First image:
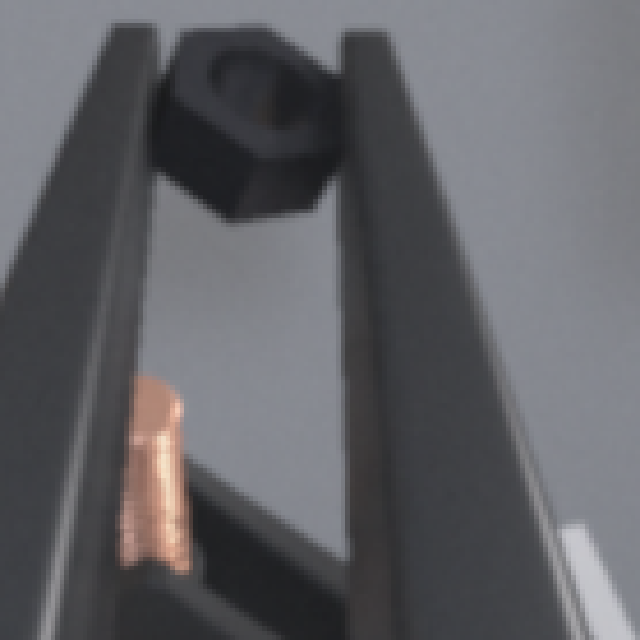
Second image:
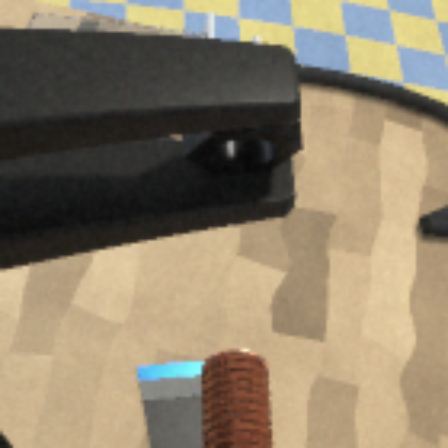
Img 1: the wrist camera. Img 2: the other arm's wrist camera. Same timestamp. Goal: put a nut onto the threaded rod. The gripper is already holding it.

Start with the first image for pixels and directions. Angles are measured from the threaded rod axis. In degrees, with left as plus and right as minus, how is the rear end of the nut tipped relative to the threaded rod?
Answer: -20°
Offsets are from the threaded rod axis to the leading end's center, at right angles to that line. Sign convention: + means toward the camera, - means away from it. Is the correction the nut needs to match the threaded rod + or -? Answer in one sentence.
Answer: The correction is +.
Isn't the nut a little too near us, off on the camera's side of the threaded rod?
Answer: No
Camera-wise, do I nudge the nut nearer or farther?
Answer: nearer
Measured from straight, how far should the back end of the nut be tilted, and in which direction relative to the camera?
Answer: 5°, away from the camera
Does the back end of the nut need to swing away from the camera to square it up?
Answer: Yes
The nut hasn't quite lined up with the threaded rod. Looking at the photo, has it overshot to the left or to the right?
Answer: It has overshot to the right.
